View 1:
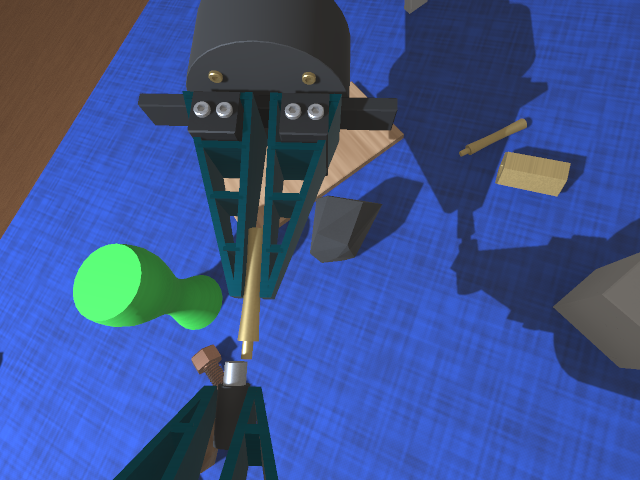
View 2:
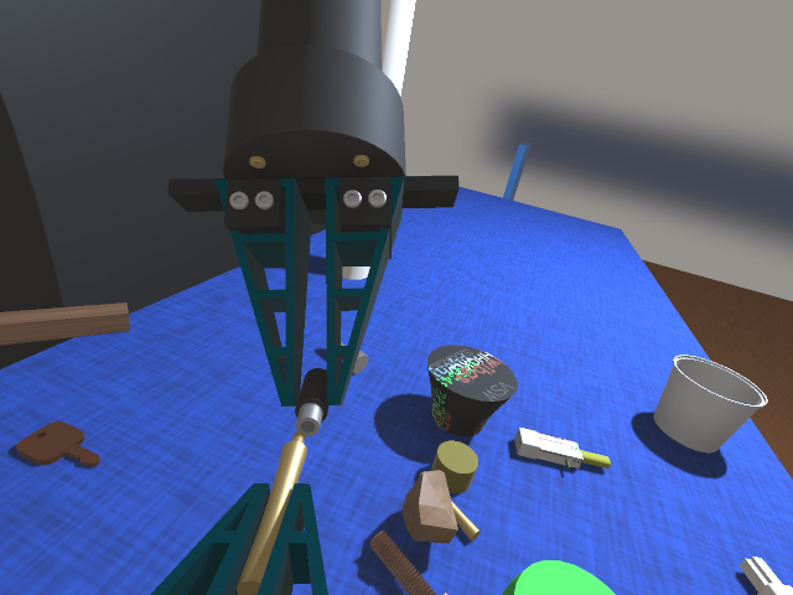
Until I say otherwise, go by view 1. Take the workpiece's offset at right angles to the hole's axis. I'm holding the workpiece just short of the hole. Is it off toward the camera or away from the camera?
It's off away from the camera.
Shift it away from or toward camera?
Toward
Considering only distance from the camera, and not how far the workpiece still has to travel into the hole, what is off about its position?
It is too far from the camera
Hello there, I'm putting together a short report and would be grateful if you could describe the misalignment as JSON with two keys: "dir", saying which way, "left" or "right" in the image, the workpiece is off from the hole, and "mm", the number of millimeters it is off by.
{"dir": "right", "mm": 3.2}
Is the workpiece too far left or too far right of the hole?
right
